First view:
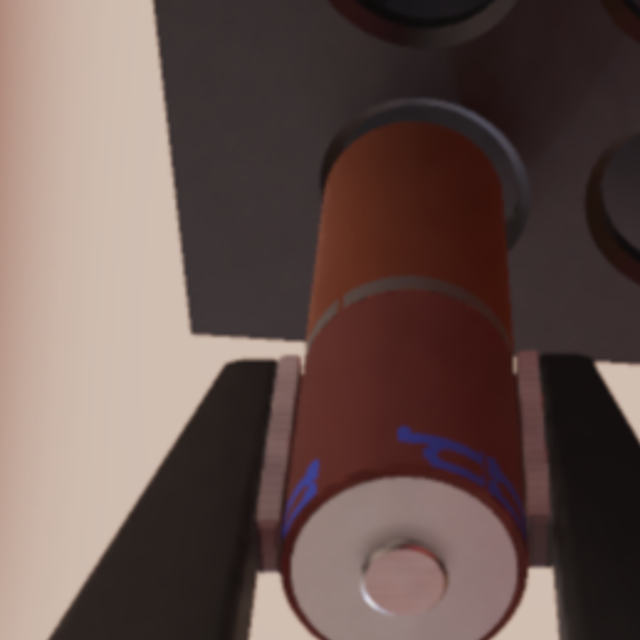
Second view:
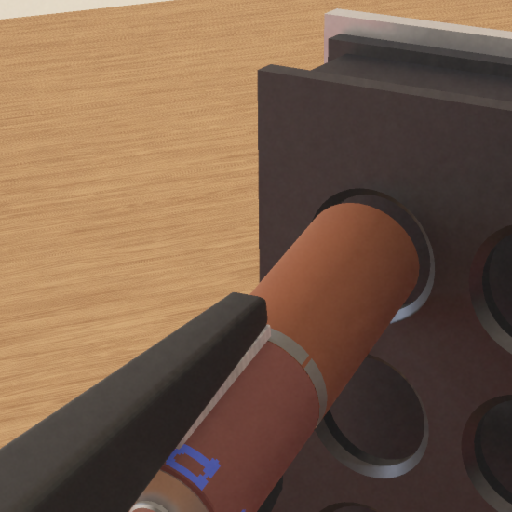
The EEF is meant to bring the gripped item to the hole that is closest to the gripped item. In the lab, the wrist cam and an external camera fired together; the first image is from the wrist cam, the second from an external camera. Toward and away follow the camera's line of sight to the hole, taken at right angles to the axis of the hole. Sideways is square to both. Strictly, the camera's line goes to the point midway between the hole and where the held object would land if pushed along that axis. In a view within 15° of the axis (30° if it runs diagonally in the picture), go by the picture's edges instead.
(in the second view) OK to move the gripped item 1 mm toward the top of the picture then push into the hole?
Not yet. That move goes the wrong way. Tilt the gripped item's tail end 10.8 deg toward the top of the picture, pivoting on its leading end. Move the gripped item 1 mm toward the bottom of the picture. Then push it straight in.
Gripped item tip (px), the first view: [414, 202]
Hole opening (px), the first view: [424, 192]
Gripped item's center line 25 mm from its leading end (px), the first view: [411, 317]
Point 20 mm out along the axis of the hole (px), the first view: [390, 299]
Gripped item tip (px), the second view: [363, 255]
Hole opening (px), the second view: [369, 256]
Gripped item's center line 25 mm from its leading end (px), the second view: [294, 343]
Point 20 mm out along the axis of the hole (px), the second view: [302, 303]
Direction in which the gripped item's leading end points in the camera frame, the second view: [0.45, -0.48, 0.75]
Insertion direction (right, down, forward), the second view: [0.55, -0.32, 0.77]
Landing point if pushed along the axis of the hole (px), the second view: [368, 251]
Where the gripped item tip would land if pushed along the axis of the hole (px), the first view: [416, 194]
